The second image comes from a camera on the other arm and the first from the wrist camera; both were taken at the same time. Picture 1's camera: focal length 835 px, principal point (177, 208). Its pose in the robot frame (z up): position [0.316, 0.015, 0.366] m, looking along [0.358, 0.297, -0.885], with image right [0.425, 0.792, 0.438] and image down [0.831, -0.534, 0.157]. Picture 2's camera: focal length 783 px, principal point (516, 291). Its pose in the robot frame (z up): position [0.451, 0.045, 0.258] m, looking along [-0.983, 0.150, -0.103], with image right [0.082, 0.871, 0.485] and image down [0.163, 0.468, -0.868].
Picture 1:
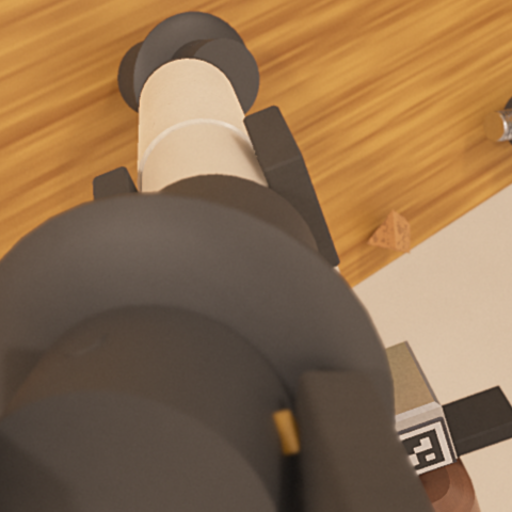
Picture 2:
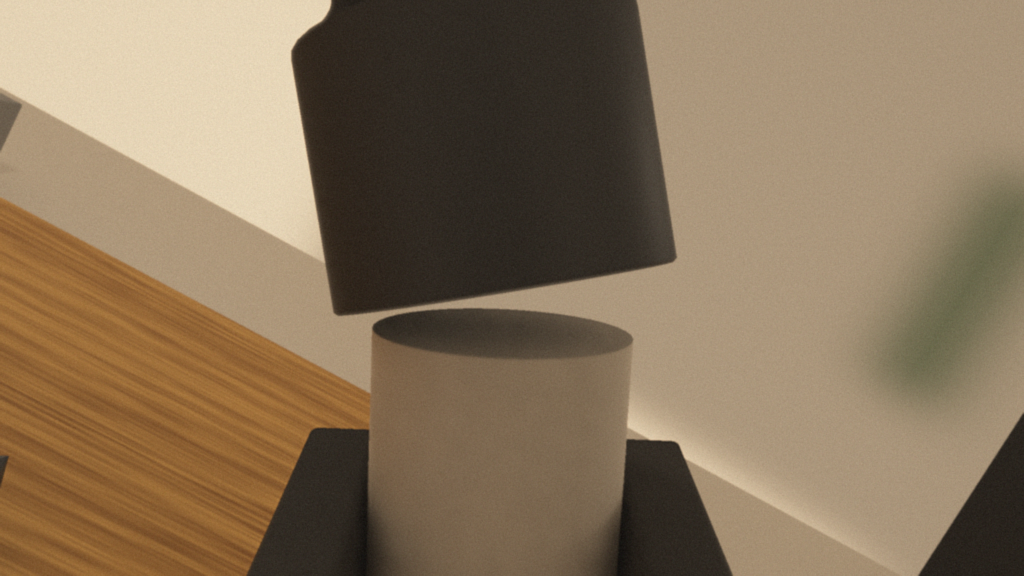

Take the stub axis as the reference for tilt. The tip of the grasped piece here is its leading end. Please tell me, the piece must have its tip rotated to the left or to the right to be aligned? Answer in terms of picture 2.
To the left.
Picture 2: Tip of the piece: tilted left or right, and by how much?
Right by 12°
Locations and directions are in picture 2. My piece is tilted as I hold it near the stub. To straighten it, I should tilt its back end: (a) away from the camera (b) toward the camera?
b
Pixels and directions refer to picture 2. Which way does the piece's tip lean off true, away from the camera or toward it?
Toward
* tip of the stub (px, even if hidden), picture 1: (216, 257)
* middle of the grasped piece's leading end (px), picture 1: (219, 269)
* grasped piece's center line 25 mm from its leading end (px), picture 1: (191, 341)
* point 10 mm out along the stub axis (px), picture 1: (221, 283)
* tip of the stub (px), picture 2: (503, 329)
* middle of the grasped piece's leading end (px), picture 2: (506, 287)
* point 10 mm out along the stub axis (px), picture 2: (508, 227)
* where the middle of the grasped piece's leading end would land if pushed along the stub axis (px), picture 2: (504, 330)
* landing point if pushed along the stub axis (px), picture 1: (217, 258)
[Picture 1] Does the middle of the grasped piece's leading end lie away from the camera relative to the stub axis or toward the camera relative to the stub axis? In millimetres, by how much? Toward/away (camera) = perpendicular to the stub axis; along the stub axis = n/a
0 mm
